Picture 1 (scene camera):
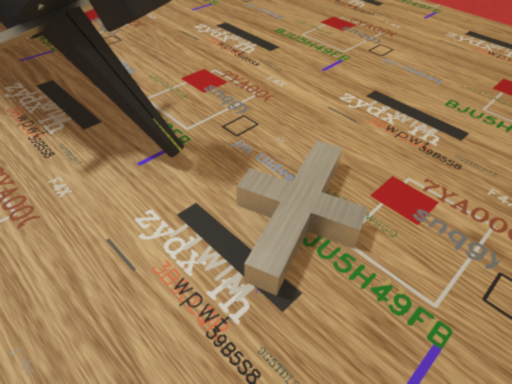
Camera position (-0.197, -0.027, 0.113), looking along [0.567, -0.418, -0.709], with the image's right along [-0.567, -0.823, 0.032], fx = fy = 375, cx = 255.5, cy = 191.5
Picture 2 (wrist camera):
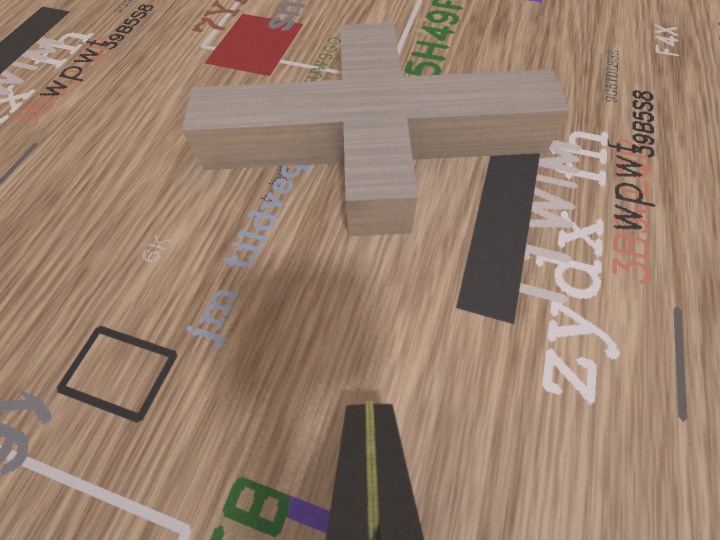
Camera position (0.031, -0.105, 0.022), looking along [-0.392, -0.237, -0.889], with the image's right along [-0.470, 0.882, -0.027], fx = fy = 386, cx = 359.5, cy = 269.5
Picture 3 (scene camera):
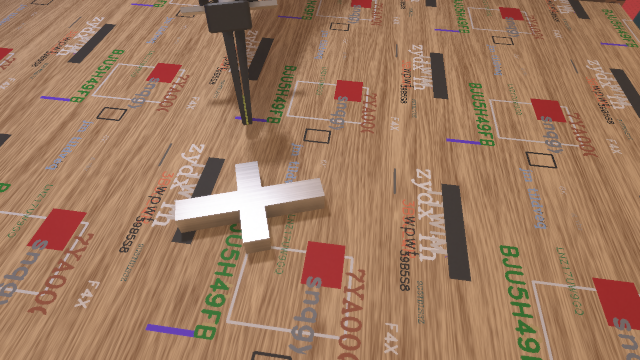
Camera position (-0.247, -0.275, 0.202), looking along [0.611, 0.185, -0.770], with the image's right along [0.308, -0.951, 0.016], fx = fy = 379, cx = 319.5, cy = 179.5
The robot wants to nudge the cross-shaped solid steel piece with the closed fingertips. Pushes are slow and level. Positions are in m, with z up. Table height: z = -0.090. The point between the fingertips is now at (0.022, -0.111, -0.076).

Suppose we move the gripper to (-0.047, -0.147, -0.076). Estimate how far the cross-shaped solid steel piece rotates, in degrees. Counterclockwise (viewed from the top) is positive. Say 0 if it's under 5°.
0
